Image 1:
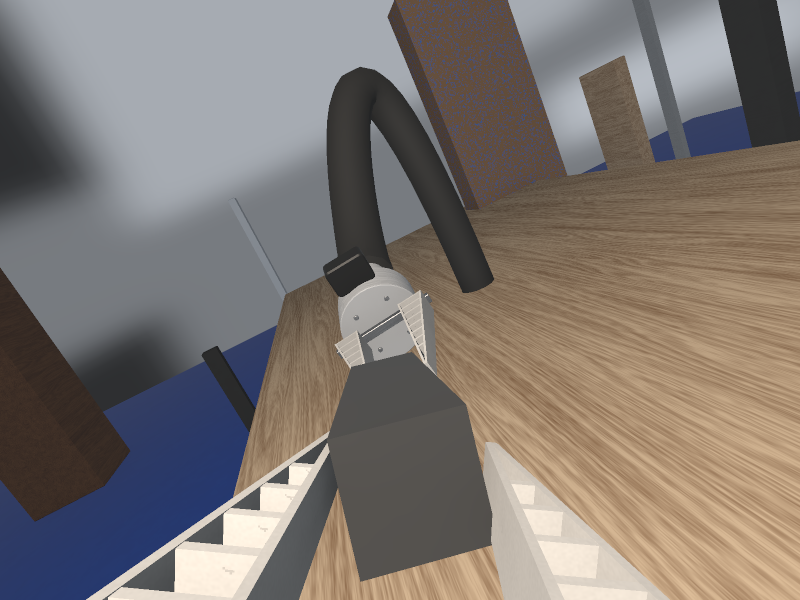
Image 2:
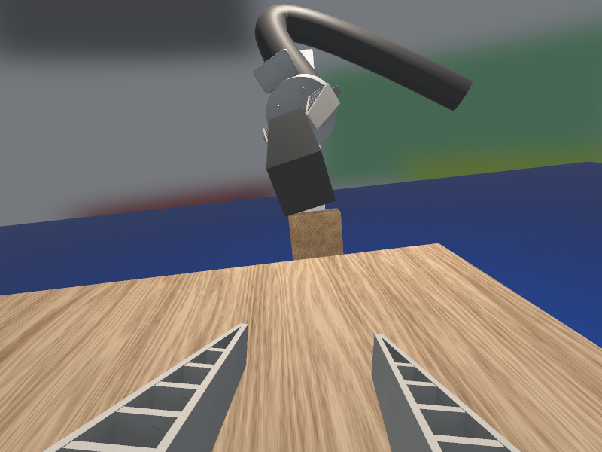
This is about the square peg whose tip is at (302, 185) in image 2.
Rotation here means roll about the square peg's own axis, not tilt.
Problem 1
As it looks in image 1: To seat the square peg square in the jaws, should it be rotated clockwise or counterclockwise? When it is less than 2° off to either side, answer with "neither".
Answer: Clockwise

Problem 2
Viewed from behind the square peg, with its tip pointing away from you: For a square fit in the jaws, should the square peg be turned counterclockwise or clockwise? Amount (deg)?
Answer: Clockwise, 17.0°
